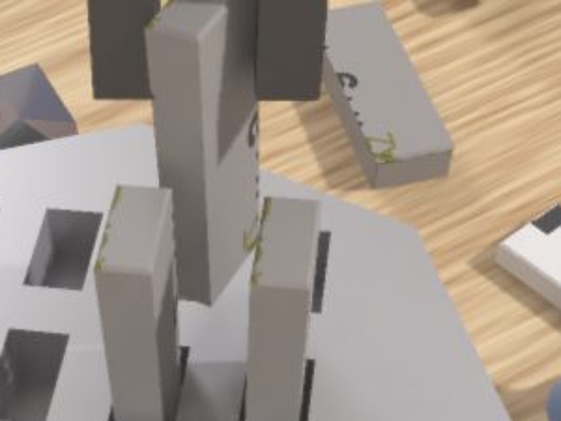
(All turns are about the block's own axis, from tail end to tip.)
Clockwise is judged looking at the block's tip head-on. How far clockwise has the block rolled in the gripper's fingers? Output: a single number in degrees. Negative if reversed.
-27
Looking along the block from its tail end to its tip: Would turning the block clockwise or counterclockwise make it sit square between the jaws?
counterclockwise
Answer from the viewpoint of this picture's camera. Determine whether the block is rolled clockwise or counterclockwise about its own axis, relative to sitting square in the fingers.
clockwise
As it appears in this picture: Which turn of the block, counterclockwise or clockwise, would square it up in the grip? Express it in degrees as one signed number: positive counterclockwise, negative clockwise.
27
